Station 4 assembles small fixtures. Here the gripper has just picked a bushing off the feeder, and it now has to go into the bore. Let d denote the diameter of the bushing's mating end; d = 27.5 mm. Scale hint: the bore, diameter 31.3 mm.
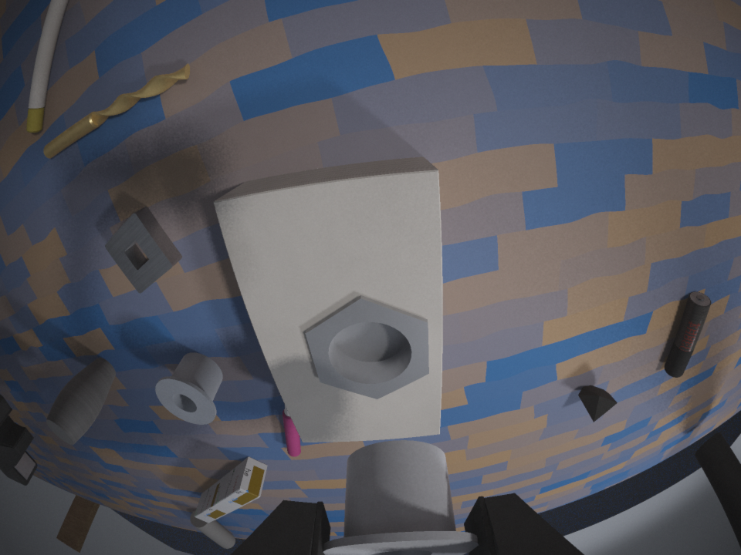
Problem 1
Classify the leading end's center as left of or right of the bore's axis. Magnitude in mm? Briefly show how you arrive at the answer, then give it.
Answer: Leading end at [396, 463], bore at [370, 355]
Gap along the axis ≈ 45.8 mm
Pushed straight in, it lands at [390, 357]
Its miss has a component of 20.4 px right
Scale that way ≈ 2.66 px/mm
Offset = 20.4 / 2.66 = 7.7 mm
Answer: right, 7.7 mm
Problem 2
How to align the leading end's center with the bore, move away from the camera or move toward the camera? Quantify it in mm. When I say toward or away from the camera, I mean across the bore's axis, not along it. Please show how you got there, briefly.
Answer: Leading end at [396, 463], bore at [370, 355]
Gap along the axis ≈ 45.8 mm
Pushed straight in, it lands at [390, 357]
Its miss has a component of 2.3 px away from the camera
Scale that way ≈ 1.96 px/mm
Offset = 2.3 / 1.96 = 1.2 mm
Answer: toward, 1.2 mm
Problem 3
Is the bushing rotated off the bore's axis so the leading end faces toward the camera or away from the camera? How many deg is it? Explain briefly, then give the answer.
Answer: Leading end at [396, 463]
20 mm back along its center line: [399, 530]
If it were straight, that would be at [399, 528]
The difference has a component of 1.5 px away from the camera
At about 1.16 px/mm, that's 1.5 / 1.16 = 1.3 mm
Its tail end leans asin(1.3 / 20) = 4° that way, so its leading end points toward the camera
Answer: toward, 4°
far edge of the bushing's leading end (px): [395, 481]
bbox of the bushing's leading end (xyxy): [347, 440, 445, 481]
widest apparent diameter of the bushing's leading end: 98 px
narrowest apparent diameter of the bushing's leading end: 41 px
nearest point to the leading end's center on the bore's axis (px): [368, 462]
